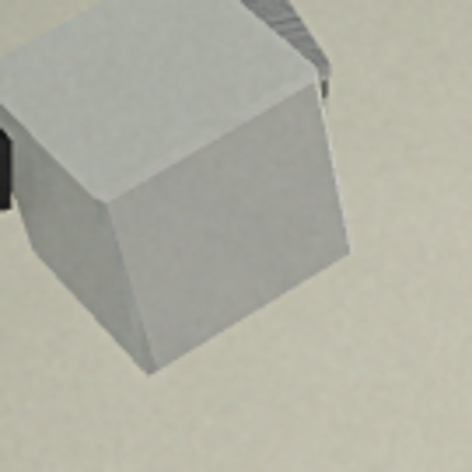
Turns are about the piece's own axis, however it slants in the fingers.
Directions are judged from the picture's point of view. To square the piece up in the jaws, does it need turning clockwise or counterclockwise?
clockwise

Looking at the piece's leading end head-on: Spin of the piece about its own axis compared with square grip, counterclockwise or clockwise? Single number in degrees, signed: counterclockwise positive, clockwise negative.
18

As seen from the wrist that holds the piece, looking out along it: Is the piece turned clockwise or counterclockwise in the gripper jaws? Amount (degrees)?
clockwise, 18°

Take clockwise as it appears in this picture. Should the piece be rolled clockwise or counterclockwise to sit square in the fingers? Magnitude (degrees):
clockwise, 18°
